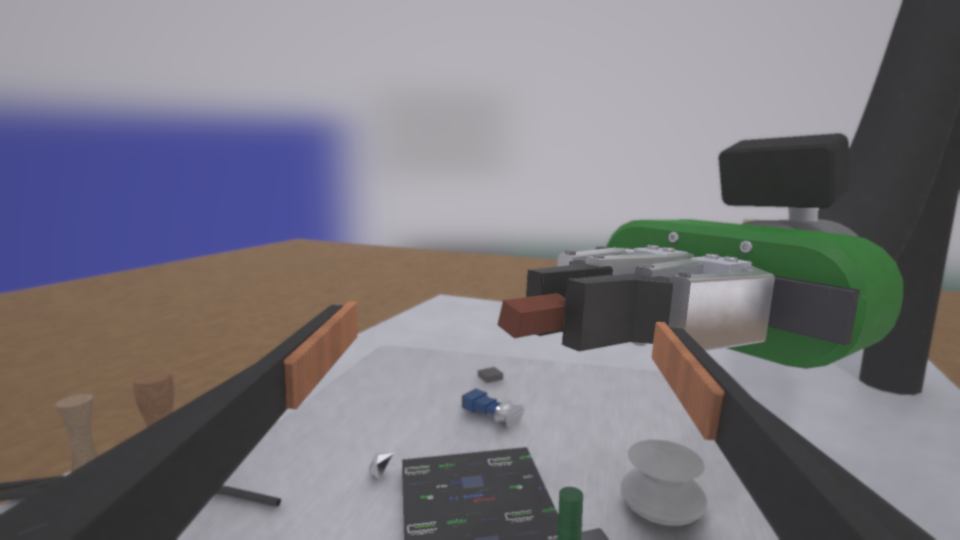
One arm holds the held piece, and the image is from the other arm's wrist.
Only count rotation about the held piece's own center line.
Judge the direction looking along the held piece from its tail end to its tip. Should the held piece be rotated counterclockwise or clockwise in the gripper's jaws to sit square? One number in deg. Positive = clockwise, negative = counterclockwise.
14

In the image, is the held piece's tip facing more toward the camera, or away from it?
Toward
